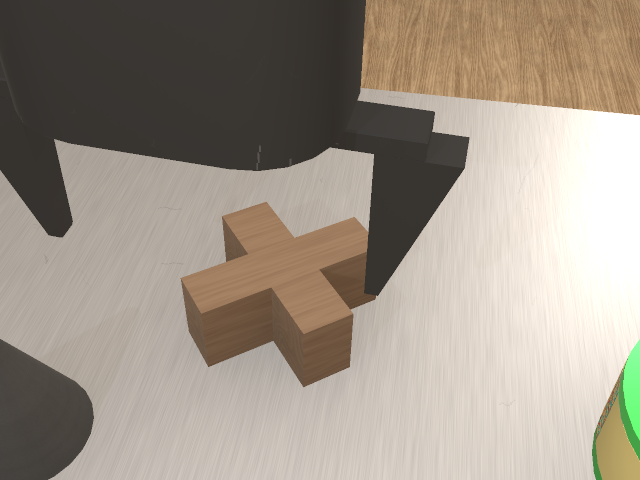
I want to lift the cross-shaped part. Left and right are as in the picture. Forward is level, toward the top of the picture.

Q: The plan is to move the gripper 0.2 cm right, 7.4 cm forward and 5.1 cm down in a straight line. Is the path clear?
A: No.
